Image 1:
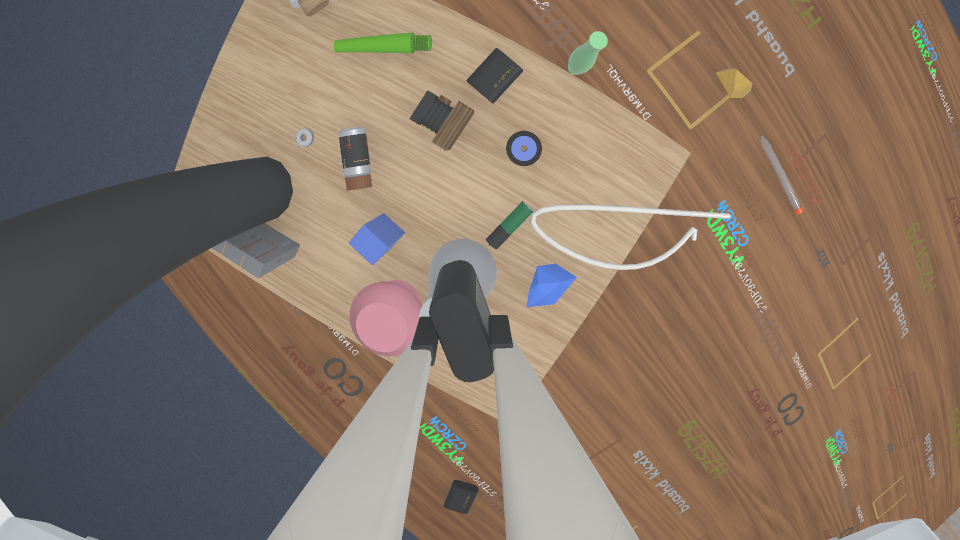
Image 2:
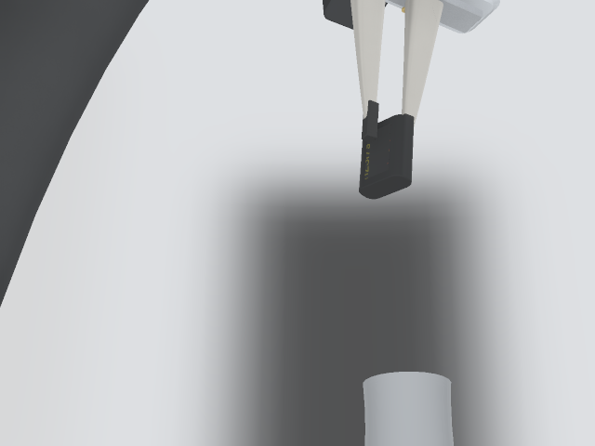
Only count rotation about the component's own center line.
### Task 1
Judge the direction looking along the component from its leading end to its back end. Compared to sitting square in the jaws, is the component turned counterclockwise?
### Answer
no
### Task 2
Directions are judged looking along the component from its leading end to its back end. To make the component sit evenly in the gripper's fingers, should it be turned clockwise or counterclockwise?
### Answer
counterclockwise
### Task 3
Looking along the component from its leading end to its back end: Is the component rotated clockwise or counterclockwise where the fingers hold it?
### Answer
clockwise
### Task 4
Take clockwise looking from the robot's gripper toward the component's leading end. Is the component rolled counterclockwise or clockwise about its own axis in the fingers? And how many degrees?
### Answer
counterclockwise, 18 degrees
